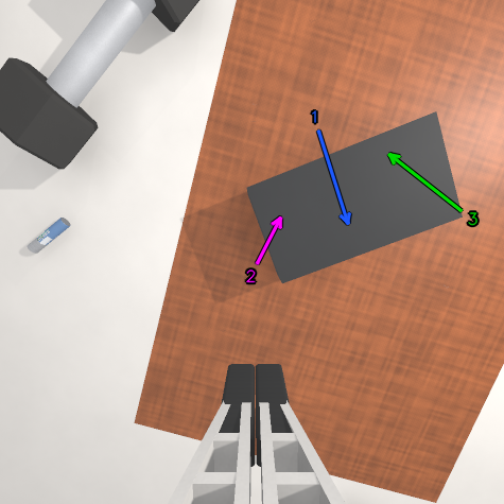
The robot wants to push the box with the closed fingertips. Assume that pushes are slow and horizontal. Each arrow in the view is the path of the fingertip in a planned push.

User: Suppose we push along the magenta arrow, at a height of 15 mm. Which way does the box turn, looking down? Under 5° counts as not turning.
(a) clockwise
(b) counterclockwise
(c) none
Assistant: a
